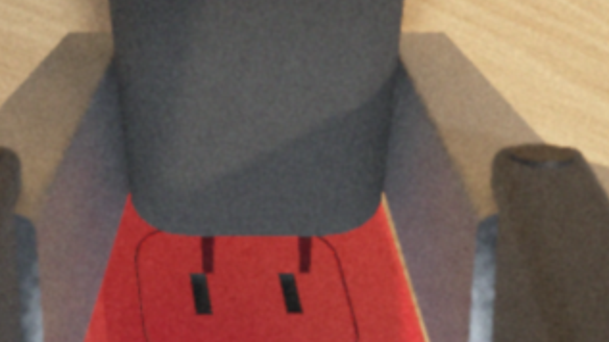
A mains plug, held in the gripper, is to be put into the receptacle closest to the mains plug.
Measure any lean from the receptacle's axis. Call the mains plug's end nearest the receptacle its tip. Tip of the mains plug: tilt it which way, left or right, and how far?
10.1° to the left
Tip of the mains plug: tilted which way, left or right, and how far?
10.1° to the right
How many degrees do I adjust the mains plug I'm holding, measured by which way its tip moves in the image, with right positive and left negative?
-10.1°
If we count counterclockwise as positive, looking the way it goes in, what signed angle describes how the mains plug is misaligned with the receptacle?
-9.2°
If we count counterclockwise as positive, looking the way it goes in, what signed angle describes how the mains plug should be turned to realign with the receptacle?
9.2°
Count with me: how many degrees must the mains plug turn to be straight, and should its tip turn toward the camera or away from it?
5.2 degrees, toward the camera.
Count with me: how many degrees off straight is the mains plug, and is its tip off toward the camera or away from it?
5.2 degrees, away from the camera.
